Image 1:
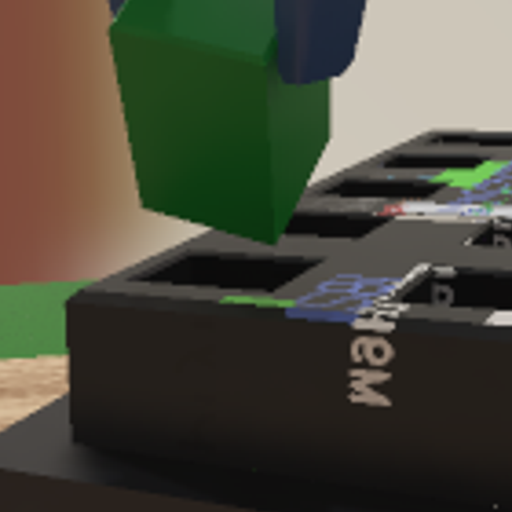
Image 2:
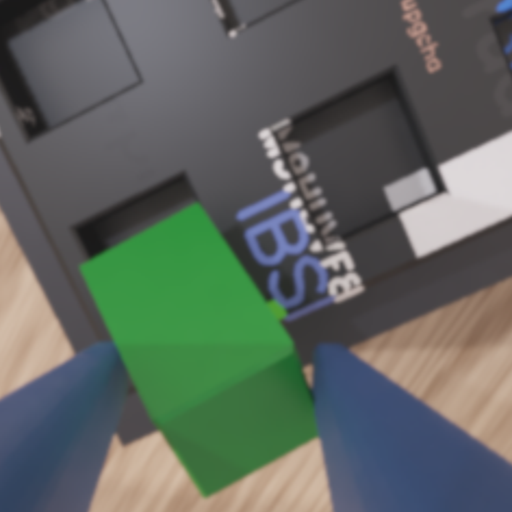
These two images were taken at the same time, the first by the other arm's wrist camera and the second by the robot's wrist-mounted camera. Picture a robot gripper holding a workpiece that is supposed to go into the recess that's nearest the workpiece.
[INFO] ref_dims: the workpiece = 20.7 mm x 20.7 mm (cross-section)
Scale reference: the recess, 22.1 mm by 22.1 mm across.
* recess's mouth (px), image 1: [227, 269]
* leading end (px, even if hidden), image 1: [236, 176]
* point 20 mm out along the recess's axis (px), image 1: [226, 135]
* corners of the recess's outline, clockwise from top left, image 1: [129, 279], [191, 250], [322, 259], [269, 290]
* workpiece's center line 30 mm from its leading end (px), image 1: [222, 22]
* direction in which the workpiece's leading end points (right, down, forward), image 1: [0.17, 0.51, 0.84]
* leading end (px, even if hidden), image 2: [161, 277]
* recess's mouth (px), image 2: [155, 259]
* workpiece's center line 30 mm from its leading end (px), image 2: [230, 399]
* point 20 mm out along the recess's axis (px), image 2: [132, 272]
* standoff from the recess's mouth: 14 mm
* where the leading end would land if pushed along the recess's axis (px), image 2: [175, 267]
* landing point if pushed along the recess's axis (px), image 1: [237, 274]
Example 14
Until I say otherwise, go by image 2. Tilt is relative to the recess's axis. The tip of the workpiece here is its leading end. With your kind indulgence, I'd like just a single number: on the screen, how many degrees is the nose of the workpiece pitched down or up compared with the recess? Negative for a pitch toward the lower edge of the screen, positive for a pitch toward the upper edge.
+28.7°
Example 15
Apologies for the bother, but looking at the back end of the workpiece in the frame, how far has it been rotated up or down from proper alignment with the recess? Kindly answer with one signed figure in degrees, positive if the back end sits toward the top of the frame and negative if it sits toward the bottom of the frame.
-28.7°
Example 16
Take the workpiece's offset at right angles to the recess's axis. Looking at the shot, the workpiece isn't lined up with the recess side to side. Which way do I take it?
Left
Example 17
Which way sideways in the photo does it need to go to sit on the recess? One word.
left
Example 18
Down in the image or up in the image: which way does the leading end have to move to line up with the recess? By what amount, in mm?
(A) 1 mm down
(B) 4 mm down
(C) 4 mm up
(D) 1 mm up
D
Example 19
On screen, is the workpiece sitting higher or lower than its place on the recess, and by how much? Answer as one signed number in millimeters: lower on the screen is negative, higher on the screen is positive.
-1 mm
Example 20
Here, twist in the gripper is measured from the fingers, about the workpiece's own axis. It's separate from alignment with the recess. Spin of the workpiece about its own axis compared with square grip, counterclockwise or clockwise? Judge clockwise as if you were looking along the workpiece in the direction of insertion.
counterclockwise
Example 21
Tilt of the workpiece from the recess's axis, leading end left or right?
left
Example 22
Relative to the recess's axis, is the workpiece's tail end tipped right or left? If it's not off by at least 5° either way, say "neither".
right
